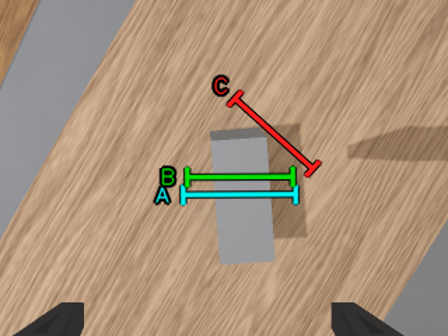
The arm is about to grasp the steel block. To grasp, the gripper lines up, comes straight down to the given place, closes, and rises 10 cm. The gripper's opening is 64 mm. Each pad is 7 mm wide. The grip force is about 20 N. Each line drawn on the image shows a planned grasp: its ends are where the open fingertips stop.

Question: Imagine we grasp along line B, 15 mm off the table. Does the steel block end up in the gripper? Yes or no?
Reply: Yes
